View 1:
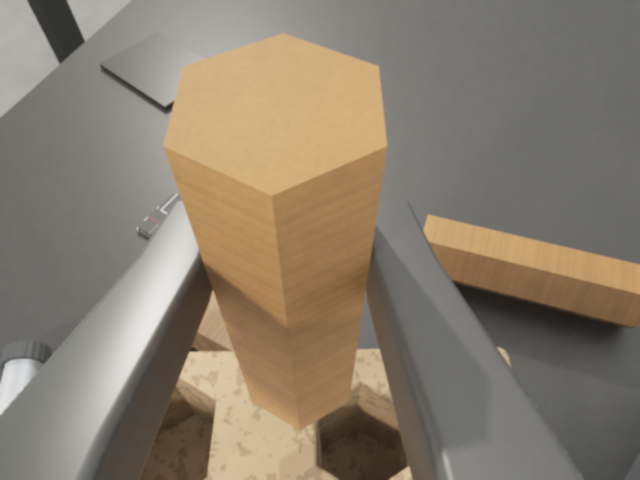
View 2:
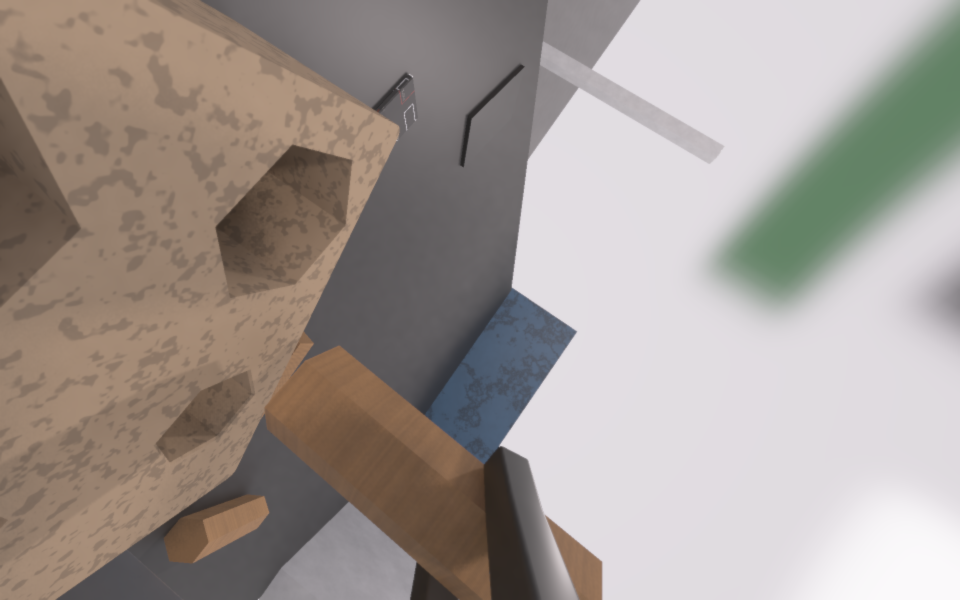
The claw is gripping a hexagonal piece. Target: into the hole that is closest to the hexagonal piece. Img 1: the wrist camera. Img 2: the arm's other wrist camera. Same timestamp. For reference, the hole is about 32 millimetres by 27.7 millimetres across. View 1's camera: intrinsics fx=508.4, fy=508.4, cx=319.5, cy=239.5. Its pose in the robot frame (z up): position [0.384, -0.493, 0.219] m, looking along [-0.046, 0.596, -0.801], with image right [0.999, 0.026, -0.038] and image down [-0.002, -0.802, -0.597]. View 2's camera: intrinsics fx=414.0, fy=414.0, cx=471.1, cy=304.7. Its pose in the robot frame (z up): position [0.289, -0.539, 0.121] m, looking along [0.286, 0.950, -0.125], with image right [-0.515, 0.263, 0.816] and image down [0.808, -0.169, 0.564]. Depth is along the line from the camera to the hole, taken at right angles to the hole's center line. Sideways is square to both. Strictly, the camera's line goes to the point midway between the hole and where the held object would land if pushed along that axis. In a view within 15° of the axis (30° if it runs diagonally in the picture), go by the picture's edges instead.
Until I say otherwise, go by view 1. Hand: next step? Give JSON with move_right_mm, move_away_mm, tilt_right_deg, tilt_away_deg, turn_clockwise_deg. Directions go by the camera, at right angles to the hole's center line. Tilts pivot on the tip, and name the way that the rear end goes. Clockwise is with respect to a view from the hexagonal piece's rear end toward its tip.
{"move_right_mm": 17.0, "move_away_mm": -13.9, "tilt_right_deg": -2, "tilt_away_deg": 2, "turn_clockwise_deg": 0}
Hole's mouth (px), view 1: (362, 435)
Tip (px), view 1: (301, 374)
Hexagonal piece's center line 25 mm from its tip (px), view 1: (297, 338)
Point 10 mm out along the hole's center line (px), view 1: (363, 425)
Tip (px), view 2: (304, 386)
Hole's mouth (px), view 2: (211, 416)
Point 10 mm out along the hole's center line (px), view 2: (236, 437)
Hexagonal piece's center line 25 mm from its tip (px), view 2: (365, 439)
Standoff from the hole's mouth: 15 mm
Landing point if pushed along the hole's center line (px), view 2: (265, 356)
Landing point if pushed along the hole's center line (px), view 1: (304, 393)
